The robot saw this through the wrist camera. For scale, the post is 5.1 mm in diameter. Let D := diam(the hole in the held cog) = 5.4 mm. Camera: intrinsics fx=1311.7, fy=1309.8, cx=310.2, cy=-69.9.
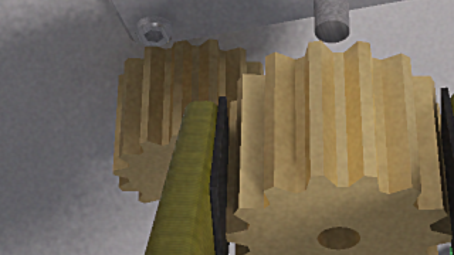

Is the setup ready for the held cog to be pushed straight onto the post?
Yes. It's lined up and straight, so slide it straight on.
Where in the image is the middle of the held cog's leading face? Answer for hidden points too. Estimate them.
(334, 106)
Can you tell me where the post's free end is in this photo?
(332, 31)
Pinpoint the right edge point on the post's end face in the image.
(350, 31)
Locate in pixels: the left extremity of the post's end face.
(314, 32)
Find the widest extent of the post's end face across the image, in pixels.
35 px
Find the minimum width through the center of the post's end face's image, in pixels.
23 px
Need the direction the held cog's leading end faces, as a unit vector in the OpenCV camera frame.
[-0.01, -0.72, 0.70]
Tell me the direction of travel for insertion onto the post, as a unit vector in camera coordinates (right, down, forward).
[-0.02, -0.71, 0.70]
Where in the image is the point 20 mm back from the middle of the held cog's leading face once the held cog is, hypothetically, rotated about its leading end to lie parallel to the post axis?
(339, 234)
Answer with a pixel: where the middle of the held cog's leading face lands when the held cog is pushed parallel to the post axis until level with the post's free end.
(332, 31)
